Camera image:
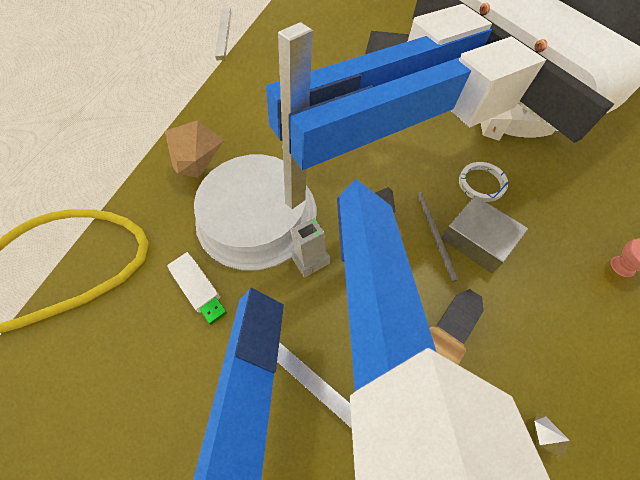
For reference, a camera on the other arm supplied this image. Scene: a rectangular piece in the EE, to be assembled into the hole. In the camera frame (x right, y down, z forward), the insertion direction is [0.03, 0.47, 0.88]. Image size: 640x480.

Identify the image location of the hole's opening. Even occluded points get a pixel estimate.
[307, 230]
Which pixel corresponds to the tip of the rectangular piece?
[295, 201]
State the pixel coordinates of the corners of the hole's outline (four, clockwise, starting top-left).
[297, 230], [312, 223], [317, 230], [302, 238]
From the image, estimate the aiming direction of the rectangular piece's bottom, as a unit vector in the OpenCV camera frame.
[-0.06, 0.51, 0.86]
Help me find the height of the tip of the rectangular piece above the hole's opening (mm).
25.7 mm
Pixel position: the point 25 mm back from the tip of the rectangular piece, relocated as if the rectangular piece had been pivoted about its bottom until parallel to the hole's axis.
[290, 169]
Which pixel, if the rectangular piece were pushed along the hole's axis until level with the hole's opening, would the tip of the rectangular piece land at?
[299, 227]
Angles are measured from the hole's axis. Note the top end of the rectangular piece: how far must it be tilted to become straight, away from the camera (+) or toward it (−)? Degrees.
-2°
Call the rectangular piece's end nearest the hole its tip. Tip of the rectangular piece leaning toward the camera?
Yes
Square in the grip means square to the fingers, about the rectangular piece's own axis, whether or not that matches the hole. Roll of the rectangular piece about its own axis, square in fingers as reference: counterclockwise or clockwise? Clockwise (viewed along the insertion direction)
Counterclockwise
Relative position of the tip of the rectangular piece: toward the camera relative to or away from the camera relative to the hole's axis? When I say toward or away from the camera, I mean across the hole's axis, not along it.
Away
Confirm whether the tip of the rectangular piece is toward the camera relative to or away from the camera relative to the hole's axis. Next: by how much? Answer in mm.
Away, 2.9 mm
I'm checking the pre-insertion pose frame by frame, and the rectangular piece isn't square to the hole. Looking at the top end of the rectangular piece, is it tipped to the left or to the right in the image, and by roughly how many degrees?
To the right, about 5°
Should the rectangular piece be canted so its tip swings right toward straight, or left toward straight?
Right
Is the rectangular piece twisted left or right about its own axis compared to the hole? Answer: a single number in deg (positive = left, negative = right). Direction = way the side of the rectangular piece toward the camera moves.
-13
